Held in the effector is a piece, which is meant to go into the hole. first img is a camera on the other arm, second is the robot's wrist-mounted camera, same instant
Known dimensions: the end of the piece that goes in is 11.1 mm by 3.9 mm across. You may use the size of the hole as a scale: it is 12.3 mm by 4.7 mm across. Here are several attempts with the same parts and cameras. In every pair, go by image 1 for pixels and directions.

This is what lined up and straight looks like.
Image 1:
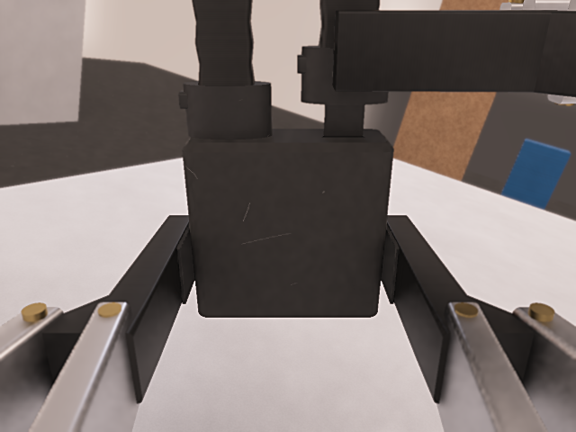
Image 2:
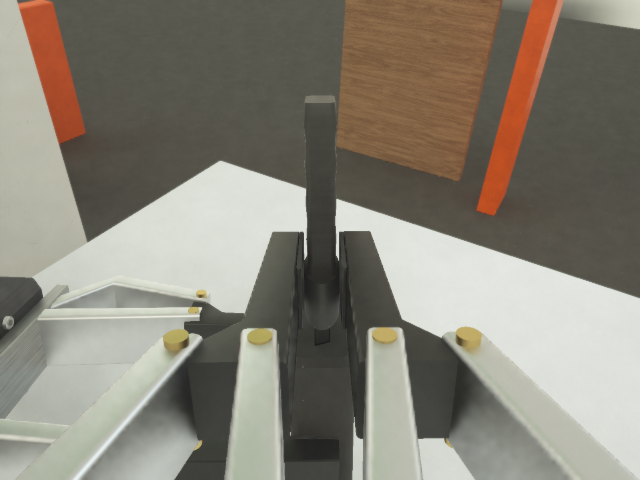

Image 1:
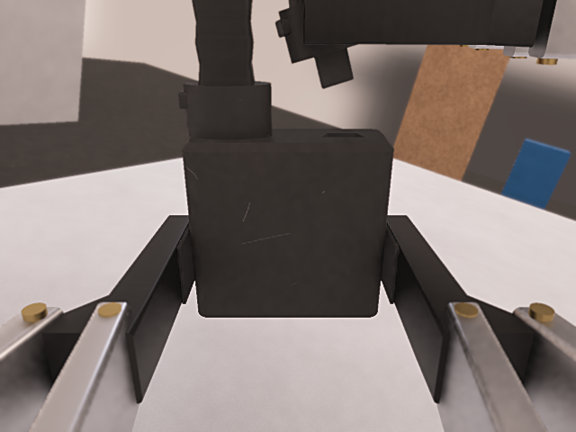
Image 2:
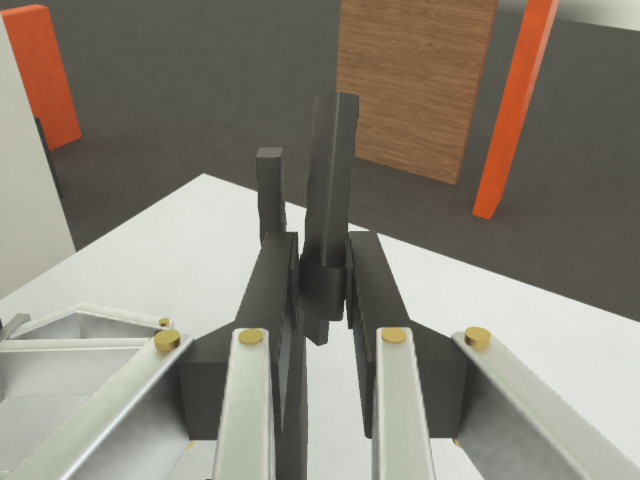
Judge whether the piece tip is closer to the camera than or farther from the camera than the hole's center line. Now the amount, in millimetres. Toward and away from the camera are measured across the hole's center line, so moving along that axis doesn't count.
13.7 mm farther
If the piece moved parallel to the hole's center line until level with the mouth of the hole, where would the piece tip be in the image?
[333, 123]
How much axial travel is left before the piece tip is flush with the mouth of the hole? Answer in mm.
11.8 mm

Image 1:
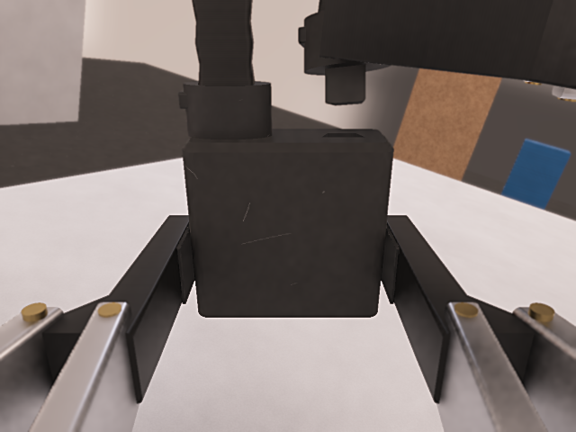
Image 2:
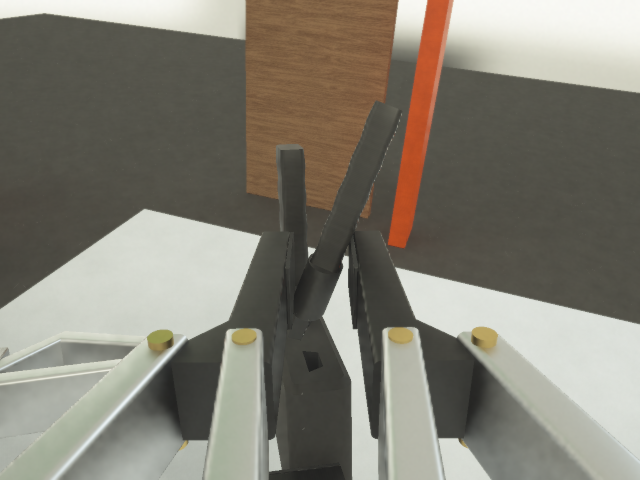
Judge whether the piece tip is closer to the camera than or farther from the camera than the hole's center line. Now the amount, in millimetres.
4.4 mm closer
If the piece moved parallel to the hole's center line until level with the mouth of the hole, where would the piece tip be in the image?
[344, 139]
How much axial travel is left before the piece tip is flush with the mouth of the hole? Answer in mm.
9.7 mm

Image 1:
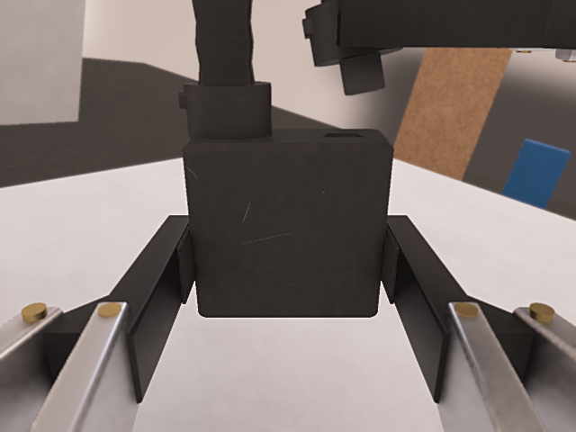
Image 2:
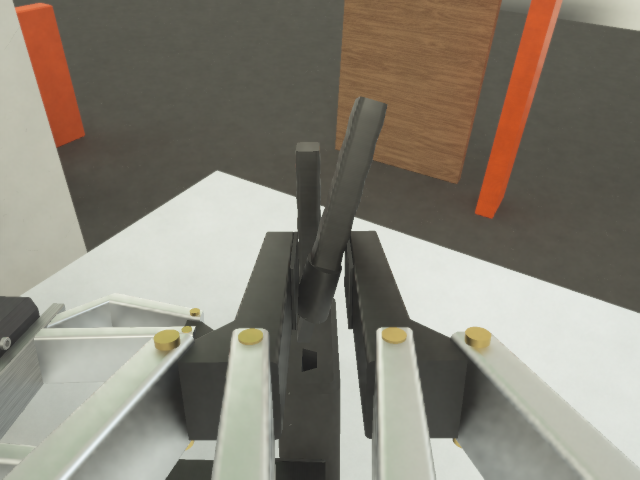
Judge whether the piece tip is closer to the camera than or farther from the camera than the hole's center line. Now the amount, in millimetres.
0.8 mm closer
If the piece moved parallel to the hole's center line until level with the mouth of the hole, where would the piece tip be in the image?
[361, 136]
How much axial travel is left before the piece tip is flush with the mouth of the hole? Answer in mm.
12.1 mm
